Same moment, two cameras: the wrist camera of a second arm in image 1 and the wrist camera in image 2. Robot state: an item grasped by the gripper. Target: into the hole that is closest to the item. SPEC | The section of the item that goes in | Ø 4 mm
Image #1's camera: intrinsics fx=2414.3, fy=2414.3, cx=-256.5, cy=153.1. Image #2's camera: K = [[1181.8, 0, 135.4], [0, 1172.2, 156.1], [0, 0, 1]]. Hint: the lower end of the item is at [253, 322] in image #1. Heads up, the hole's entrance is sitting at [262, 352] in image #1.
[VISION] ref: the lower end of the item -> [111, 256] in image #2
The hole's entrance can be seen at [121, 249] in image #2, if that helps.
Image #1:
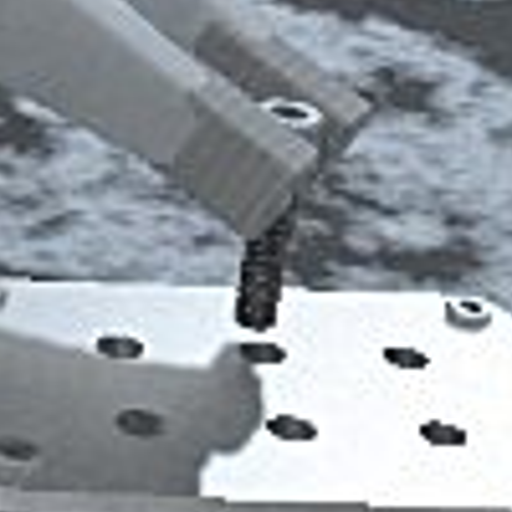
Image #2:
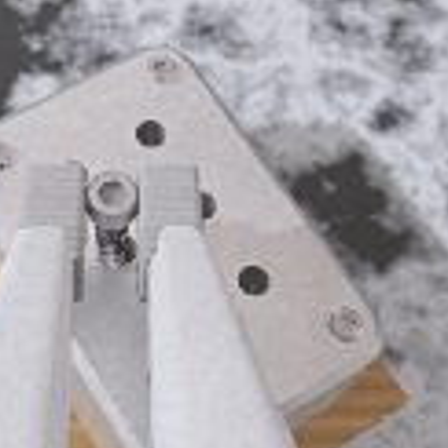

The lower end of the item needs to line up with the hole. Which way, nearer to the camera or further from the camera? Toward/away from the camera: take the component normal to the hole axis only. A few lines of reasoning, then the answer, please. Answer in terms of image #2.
Image #2: leading end at [111, 256], hole at [121, 249]
Image #1: leading end at [253, 322], hole at [262, 352]
Let g be the gap along the axis, d the offset away from image #2's camera, and s the offset to the right in image #2
s ≈ -1.2 mm
In image #2 it looks -1.0 mm out along the axis: 0.37 g + 0.93 d + 0.01 s = -1.0
In image #1 it looks 2.5 mm out along the axis: 0.88 g - 0.2 d - 0.44 s = 2.5
Solving: g = 1.8 mm, d = -1.8 mm
Answer: Further
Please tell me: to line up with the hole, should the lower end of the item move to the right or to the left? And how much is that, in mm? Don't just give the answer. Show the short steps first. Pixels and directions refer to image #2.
Leading end at [111, 256], hole at [121, 249]
Gap along the axis ≈ 1.8 mm
Pushed straight in, it lands at [110, 260]
Its miss has a component of 9.3 px to the left
Scale that way ≈ 7.57 px/mm
Offset = 9.3 / 7.57 = 1.2 mm
Answer: Right, 1.2 mm
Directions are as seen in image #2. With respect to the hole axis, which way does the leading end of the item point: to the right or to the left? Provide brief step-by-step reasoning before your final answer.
Leading end at [111, 256]
20 mm back along its center line: [112, 194]
If it were straight, that would be at [120, 194]
The difference has a component of 7.7 px to the left
At about 8.68 px/mm, that's 7.7 / 8.68 = 0.9 mm
Its top leans asin(0.9 / 20) = 3° that way, so its leading end points to the right
Answer: Right
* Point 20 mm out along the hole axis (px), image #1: [294, 147]
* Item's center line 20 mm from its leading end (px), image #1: [289, 114]
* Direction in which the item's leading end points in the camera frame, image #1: [-0.07, 0.92, 0.40]
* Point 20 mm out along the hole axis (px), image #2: [131, 188]
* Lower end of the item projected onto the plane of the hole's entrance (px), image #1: [251, 340]
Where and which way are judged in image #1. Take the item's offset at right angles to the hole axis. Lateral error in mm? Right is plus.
-1.1 mm
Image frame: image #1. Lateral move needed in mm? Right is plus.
1.1 mm
